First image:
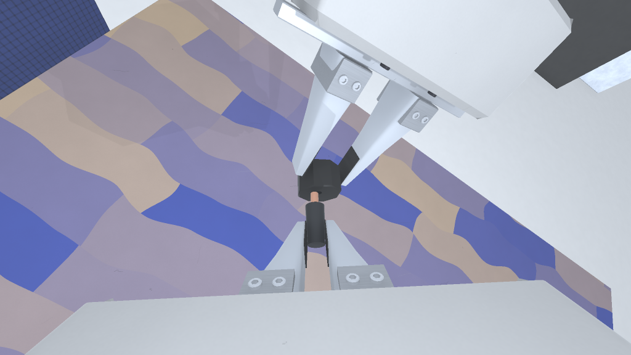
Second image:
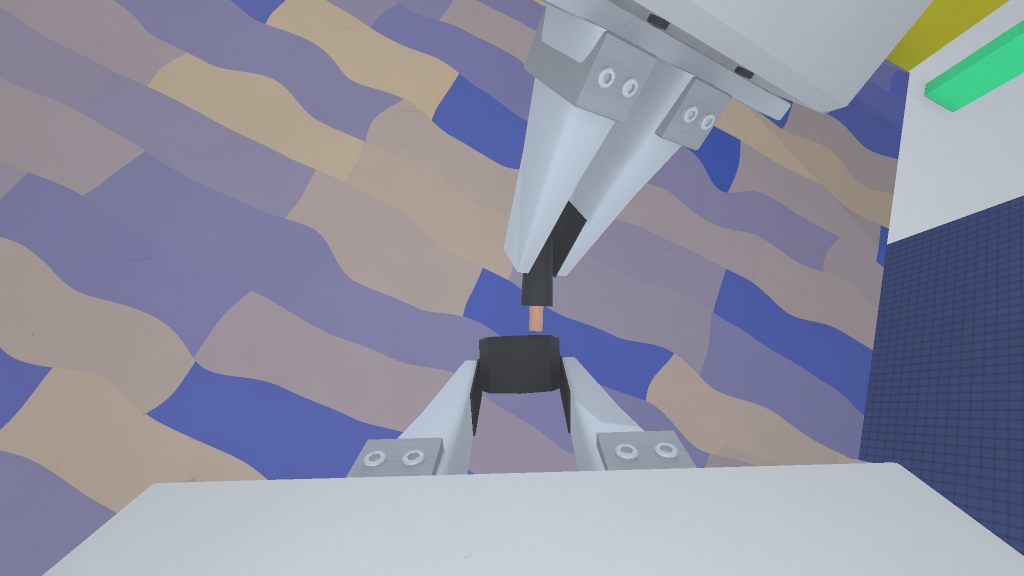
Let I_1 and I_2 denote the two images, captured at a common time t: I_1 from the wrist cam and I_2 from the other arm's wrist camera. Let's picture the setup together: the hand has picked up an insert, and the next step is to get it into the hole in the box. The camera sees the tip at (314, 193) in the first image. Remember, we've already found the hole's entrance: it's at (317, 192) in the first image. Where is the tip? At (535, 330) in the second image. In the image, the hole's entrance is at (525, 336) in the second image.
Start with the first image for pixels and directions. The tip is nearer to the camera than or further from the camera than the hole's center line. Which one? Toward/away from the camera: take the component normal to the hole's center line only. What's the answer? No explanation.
nearer

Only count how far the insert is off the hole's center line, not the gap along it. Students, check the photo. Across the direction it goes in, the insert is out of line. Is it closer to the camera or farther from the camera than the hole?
Closer

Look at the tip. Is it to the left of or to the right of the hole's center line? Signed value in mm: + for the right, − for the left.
-2

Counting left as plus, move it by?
-2 mm

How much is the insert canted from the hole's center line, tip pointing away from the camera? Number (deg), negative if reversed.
8

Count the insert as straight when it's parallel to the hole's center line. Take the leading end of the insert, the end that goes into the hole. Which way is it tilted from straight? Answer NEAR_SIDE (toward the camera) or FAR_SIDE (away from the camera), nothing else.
FAR_SIDE

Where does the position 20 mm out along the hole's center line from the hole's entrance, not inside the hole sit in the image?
(319, 221)

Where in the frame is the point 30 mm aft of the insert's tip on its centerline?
(316, 236)

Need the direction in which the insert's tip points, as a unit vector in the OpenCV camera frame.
[-0.04, -0.83, 0.56]

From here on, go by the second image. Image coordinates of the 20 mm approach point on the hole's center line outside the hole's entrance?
(523, 284)

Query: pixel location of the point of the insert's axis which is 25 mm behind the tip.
(538, 265)

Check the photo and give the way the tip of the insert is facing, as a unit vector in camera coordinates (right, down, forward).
[-0.04, 1.00, -0.03]

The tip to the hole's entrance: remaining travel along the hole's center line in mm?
2 mm

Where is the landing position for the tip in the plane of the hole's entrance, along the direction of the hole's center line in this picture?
(535, 335)

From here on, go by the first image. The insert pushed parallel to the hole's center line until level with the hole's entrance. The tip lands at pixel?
(314, 190)
